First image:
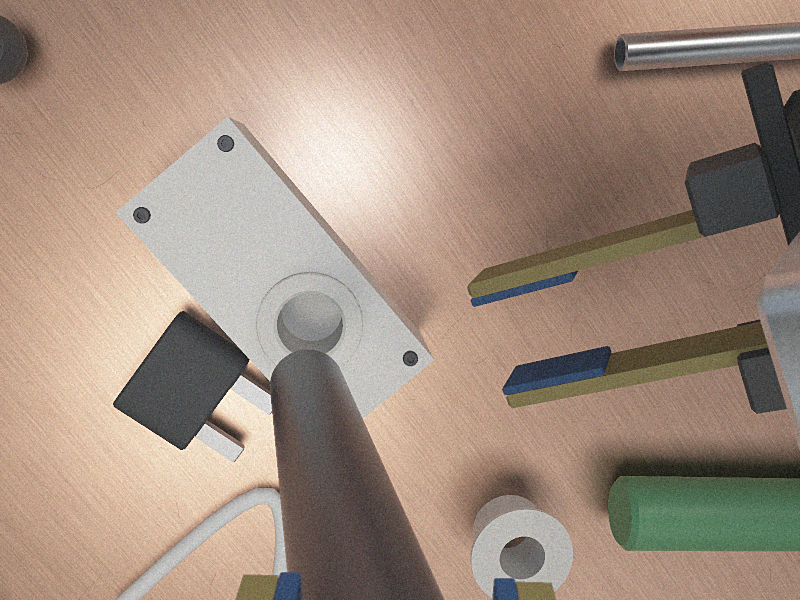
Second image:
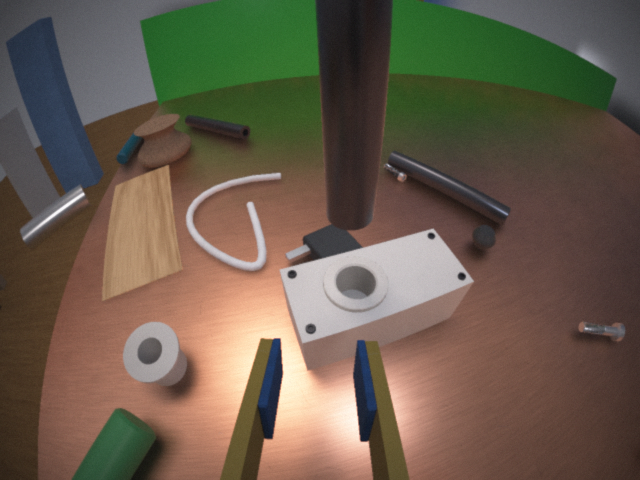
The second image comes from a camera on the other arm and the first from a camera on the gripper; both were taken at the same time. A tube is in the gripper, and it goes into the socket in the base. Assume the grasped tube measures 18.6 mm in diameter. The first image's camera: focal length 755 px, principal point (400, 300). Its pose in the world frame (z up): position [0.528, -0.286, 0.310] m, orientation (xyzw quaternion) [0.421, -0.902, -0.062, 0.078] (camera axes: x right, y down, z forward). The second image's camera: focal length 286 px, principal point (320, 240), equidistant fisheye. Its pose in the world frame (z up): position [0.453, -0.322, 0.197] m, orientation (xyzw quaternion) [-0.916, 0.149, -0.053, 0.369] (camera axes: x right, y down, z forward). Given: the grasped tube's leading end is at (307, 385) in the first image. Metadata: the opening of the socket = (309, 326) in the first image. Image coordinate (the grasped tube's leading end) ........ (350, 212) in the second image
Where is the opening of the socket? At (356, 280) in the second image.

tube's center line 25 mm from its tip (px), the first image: (315, 416)
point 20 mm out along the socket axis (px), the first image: (307, 341)
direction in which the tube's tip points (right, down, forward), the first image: [-0.19, -0.17, 0.97]
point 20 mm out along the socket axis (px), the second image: (359, 254)
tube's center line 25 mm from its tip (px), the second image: (352, 159)
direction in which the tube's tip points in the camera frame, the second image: [0.05, 0.62, 0.79]
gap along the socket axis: 42.7 mm
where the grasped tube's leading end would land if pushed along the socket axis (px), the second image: (344, 277)
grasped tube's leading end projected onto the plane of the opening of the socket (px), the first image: (311, 345)
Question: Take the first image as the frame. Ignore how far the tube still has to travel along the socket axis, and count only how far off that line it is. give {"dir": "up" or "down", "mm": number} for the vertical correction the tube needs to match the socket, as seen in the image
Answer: {"dir": "up", "mm": 6.0}
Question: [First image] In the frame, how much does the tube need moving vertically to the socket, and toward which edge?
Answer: 6.0 mm, toward the top edge
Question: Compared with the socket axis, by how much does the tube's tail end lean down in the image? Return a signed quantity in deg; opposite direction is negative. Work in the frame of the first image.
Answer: 0
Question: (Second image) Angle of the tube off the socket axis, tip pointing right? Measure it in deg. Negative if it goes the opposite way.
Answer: 1
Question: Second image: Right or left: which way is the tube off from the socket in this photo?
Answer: It's off to the left.
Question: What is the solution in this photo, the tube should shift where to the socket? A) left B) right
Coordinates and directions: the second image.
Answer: B
